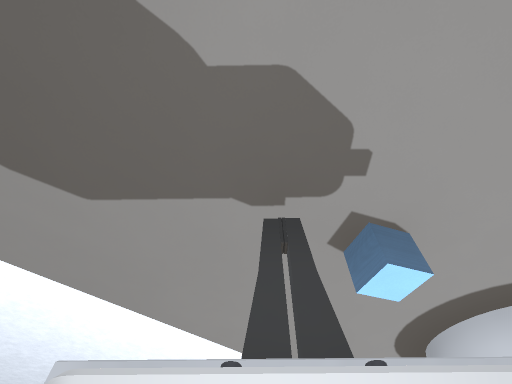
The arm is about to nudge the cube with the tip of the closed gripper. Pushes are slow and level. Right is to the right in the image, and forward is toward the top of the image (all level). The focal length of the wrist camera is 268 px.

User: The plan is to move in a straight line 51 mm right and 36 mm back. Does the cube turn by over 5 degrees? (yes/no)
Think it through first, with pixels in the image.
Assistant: The push goes from [281, 222] to [372, 270].
In the image, it goes mostly right.
The center of mass is at [383, 262].
The push's line passes below the center of mass.
Pushing right, below the center of mass, turns it counterclockwise.
Answer: yes
